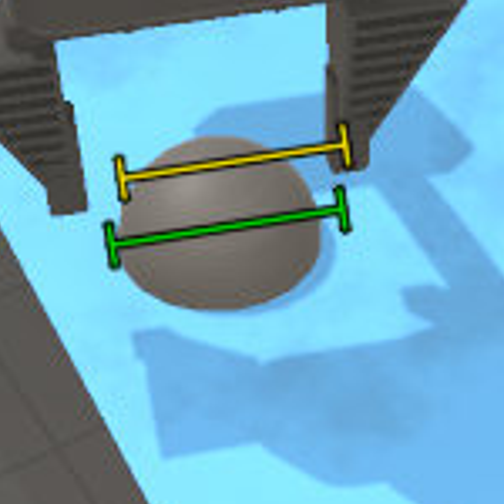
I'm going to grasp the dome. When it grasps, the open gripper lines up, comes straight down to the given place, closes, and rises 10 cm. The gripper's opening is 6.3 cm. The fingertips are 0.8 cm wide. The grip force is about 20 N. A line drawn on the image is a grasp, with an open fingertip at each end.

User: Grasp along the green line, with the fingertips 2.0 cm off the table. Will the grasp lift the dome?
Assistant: No
